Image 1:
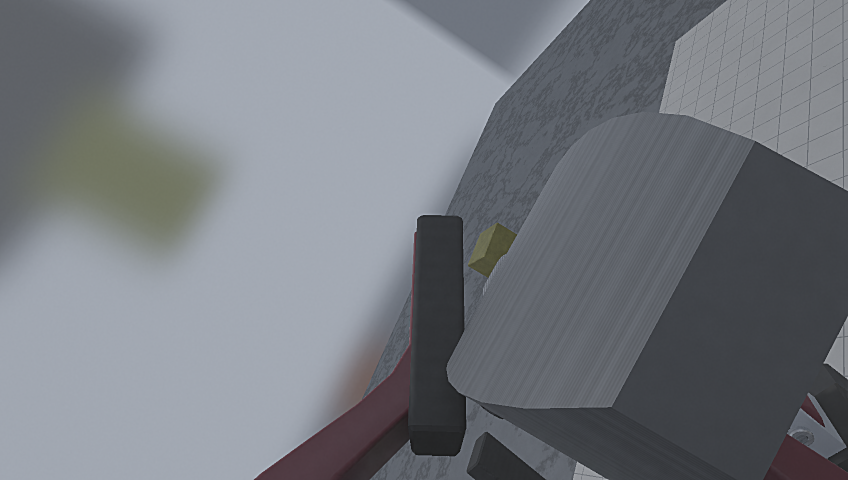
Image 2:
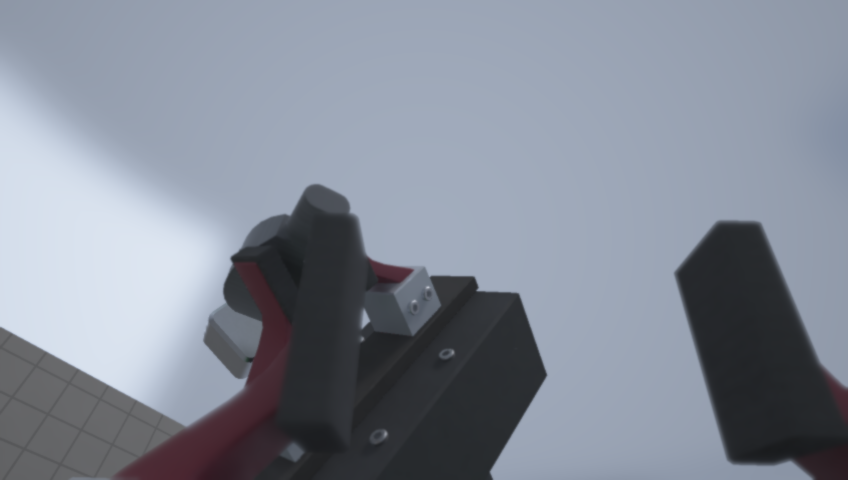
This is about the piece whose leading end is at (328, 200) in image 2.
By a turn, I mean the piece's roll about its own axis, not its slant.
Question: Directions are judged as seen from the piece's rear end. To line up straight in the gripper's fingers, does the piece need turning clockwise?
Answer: no

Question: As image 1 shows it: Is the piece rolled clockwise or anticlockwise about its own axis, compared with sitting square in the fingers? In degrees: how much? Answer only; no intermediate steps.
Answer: clockwise, 29°

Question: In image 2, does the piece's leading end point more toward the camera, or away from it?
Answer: toward

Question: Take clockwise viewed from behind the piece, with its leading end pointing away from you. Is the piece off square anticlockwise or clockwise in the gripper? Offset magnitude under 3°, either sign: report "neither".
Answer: clockwise
